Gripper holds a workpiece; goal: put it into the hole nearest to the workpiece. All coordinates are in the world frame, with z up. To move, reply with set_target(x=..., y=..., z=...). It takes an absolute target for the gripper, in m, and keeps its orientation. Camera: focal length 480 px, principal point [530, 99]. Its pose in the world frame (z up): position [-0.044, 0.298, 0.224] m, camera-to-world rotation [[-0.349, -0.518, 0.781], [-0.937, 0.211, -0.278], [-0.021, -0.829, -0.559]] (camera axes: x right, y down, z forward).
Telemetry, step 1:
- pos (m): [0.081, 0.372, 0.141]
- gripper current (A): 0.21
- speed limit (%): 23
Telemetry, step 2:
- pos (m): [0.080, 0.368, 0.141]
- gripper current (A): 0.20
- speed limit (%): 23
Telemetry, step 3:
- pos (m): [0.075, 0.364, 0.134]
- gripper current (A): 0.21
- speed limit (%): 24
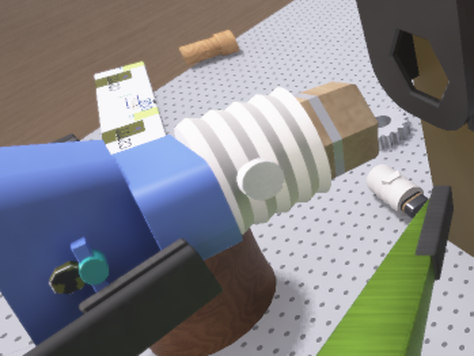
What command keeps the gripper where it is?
set_target(x=0.075, y=0.364, z=0.134)
